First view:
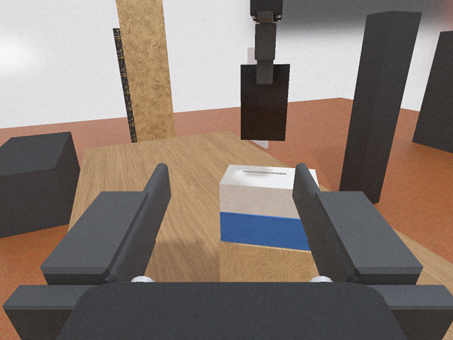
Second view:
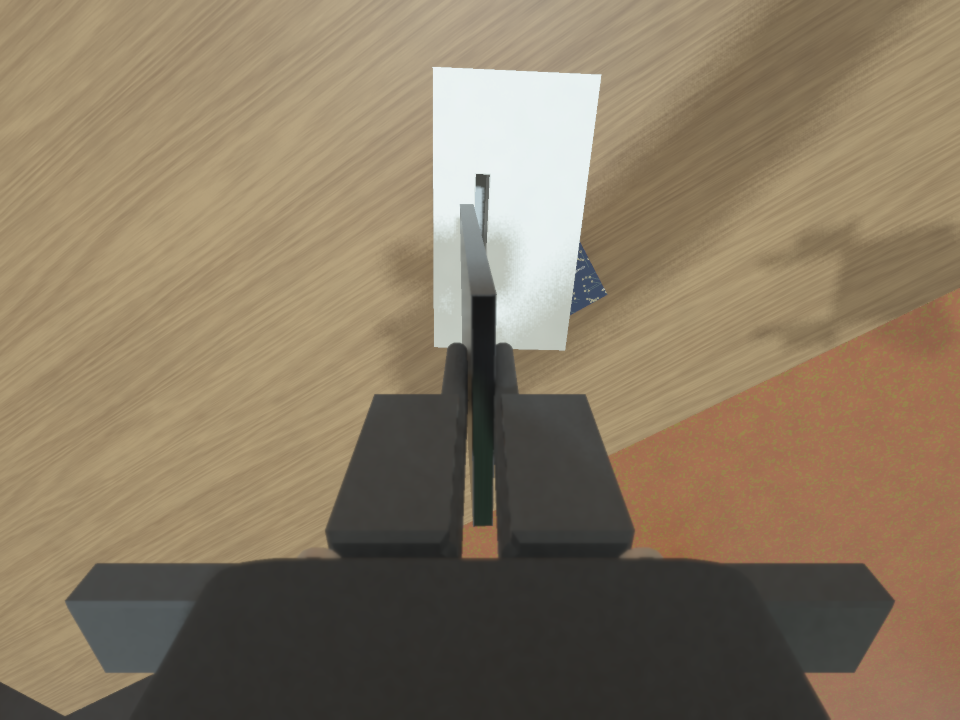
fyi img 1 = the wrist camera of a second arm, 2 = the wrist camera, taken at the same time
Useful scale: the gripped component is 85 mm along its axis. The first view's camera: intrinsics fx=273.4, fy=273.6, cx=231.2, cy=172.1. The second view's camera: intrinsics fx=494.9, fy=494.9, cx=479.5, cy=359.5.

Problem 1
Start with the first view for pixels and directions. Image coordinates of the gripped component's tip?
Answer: (262, 140)

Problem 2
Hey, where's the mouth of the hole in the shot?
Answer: (264, 172)

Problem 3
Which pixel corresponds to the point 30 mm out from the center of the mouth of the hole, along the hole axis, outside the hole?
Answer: (265, 149)

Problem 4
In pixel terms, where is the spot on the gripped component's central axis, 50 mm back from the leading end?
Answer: (264, 97)

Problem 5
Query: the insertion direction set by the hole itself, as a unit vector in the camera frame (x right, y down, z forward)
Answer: [0.01, 0.92, 0.40]

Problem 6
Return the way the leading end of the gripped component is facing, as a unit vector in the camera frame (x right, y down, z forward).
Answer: [0.02, 0.90, 0.43]

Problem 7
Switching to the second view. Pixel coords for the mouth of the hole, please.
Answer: (480, 243)

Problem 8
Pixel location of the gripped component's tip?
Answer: (467, 283)

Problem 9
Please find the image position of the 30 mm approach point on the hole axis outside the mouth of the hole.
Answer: (482, 264)

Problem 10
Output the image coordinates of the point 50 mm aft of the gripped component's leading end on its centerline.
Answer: (474, 345)

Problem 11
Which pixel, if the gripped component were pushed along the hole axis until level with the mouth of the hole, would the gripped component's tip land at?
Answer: (467, 252)

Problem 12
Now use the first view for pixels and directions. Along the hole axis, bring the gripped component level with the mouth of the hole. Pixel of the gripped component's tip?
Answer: (261, 170)

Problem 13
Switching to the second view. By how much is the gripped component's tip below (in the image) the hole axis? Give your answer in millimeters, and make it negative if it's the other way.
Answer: 4

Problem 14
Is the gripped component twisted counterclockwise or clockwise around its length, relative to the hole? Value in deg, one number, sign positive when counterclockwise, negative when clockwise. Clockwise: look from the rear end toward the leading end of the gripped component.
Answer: 2

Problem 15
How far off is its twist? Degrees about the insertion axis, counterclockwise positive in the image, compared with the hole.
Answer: +2

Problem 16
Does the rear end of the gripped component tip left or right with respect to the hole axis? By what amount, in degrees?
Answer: right, 2°

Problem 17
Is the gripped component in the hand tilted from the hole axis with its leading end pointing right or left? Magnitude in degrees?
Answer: left, 2°
